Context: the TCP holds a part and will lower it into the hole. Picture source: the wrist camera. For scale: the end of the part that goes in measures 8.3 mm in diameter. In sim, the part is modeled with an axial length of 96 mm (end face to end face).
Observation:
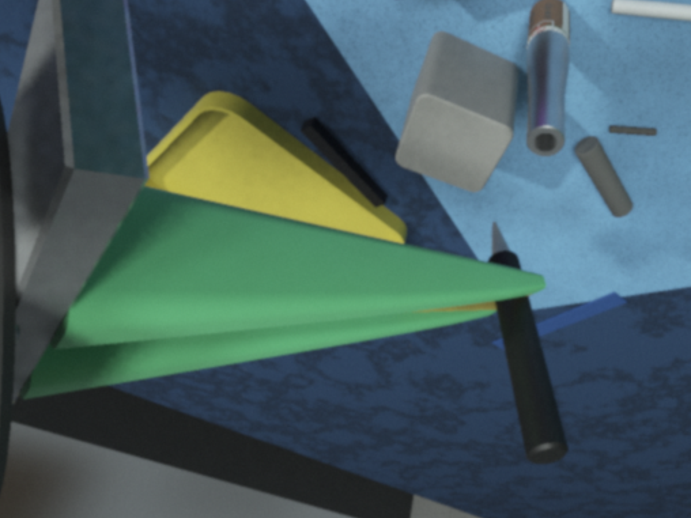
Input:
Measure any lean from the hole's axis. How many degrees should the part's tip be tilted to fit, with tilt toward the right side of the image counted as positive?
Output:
13°
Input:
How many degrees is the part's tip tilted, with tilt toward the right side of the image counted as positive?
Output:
-13°
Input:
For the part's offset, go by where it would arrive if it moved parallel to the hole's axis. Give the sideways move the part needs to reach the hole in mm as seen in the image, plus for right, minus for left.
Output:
+17.4 mm
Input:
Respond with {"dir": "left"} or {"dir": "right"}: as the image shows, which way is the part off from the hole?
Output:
{"dir": "left"}
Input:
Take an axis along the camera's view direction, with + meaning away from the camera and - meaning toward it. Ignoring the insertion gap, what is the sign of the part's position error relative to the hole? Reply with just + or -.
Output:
+
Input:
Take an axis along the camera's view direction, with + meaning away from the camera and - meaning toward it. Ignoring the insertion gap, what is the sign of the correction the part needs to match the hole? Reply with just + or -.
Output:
-
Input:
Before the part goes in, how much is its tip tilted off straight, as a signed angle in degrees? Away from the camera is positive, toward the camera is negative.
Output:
+8°
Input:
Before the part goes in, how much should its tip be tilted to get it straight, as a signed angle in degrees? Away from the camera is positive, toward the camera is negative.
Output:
-8°
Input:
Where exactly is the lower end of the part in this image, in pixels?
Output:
(494, 223)
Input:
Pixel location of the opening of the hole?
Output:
(545, 142)
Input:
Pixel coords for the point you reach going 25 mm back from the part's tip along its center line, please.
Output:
(504, 268)
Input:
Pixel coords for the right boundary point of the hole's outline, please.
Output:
(557, 143)
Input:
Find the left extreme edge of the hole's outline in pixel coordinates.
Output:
(533, 141)
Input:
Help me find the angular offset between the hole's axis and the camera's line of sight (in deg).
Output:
40
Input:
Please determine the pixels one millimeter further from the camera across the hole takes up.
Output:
2.1
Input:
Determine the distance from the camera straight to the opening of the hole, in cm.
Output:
20.6 cm
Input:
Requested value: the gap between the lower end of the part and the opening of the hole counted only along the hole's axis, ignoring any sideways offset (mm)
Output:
21.5
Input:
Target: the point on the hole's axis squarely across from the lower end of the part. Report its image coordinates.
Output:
(544, 183)
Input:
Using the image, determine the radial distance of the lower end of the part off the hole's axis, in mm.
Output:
28.6
